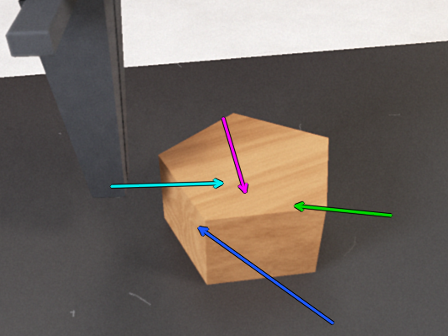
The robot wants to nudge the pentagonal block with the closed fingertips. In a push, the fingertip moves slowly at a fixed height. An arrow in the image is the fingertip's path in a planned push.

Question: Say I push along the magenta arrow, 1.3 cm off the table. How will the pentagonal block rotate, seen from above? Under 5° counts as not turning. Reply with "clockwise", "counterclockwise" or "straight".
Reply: straight
